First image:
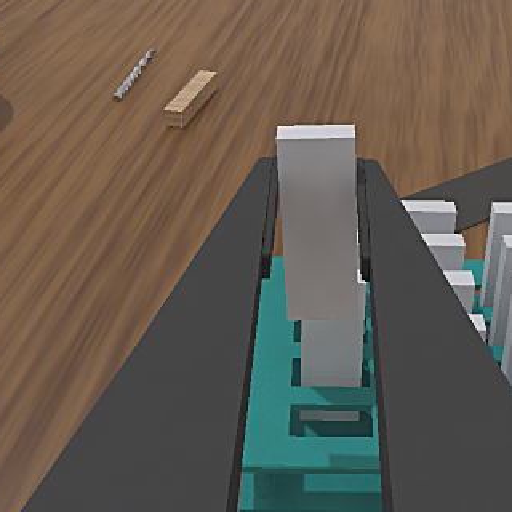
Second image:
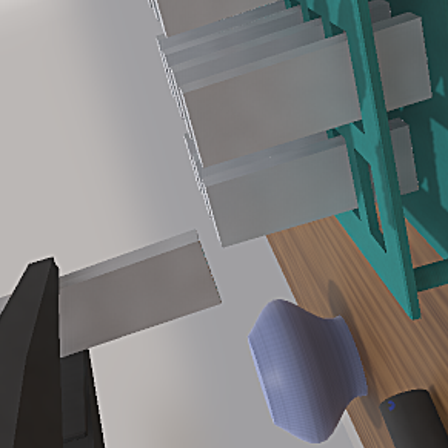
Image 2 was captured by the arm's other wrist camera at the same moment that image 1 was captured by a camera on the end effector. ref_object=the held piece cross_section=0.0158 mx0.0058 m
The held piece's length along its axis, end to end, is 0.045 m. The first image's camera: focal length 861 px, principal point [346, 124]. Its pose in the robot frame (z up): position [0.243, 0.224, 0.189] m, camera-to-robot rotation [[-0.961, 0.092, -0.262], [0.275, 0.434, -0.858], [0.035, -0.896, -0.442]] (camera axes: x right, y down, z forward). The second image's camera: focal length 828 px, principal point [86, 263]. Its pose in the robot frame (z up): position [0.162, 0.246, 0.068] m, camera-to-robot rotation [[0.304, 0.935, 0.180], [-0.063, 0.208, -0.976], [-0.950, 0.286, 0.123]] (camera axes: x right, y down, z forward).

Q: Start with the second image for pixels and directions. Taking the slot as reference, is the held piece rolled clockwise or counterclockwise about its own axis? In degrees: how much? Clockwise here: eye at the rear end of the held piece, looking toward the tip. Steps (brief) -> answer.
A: Across its tip, its midline runs from [197, 234] to [219, 296]
Matched to the slot, that would run from [197, 234] to [219, 296]
So it's rolled about 0°
Answer: 0 deg
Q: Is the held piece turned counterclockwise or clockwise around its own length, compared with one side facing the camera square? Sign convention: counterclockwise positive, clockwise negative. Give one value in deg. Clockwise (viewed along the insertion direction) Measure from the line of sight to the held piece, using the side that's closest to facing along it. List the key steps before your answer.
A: Across its tip, its midline runs from [197, 234] to [219, 296]
Square to the camera, that would run from [196, 231] to [221, 301]
So it's rolled about 28° clockwise
Answer: -28
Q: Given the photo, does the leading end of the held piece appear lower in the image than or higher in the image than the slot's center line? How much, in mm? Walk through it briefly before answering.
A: Tip at [208, 266], slot at [370, 200]
Gap along the axis ≈ 35.6 mm
Pushed straight in, it lands at [376, 217]
Its miss has a component of 17.5 px down in the image
Scale that way ≈ 4.84 px/mm
Offset = 17.5 / 4.84 = 3.6 mm
Answer: 3.6 mm lower
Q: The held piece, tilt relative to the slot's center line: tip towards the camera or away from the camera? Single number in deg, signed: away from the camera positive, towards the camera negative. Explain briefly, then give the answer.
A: Tip at [208, 266]
30 mm back along its center line: [76, 311]
If it were straight, that would be at [73, 305]
The difference has a component of 0.7 px away from the camera
At about 0.71 px/mm, that's 0.7 / 0.71 = 1.0 mm
Its rear end leans asin(1.0 / 30) = 2° that way, so its tip points towards the camera
Answer: -2
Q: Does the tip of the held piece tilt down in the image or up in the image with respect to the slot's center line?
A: up
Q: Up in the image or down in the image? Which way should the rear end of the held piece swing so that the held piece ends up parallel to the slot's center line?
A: up
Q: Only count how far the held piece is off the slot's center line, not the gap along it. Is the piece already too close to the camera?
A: Yes
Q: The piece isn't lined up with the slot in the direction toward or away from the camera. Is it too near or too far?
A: Too near
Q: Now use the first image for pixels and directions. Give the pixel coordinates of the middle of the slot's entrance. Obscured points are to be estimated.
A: [331, 420]
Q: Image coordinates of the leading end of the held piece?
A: [323, 311]
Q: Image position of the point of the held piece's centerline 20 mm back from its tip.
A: [320, 237]
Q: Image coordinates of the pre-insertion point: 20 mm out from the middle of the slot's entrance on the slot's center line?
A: [333, 357]
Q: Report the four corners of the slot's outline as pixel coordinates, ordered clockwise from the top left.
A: [290, 404], [371, 405], [373, 437], [288, 436]
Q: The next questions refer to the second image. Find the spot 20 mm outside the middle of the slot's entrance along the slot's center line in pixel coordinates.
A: [275, 228]
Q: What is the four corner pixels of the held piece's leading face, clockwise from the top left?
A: [195, 228], [217, 290], [222, 303], [199, 240]
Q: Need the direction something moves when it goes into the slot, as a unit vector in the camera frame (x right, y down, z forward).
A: [0.95, -0.29, -0.12]
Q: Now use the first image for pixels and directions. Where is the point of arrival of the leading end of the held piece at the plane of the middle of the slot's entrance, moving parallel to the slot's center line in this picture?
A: [319, 428]
